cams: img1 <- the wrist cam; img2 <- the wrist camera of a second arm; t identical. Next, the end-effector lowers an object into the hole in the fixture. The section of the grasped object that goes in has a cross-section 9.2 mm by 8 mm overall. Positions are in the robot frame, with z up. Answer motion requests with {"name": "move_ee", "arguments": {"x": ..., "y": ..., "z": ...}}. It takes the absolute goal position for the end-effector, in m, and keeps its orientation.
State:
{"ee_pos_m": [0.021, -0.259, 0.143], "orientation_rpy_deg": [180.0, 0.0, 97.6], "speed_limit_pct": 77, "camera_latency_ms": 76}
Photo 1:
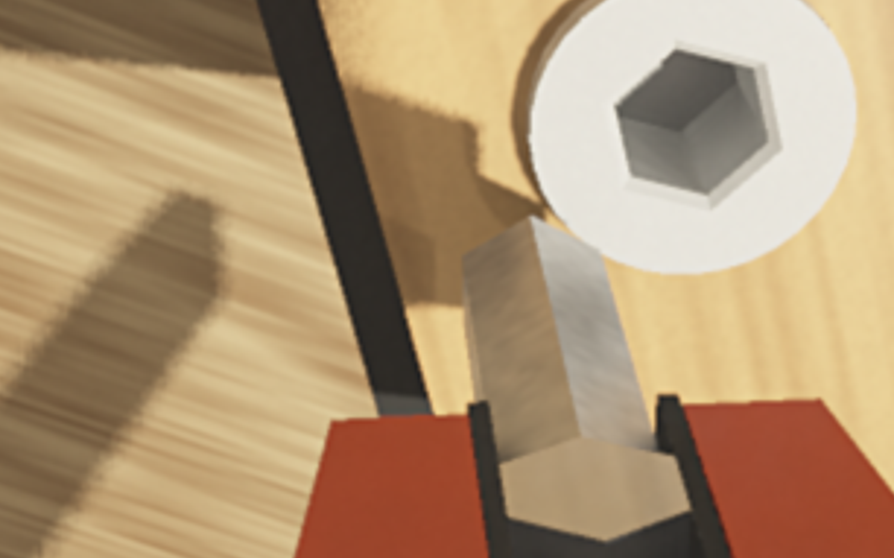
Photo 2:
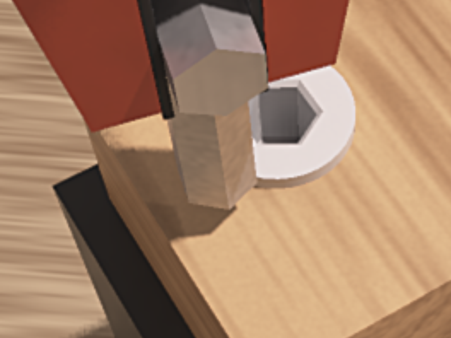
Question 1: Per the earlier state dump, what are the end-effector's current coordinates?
[0.021, -0.259, 0.143]
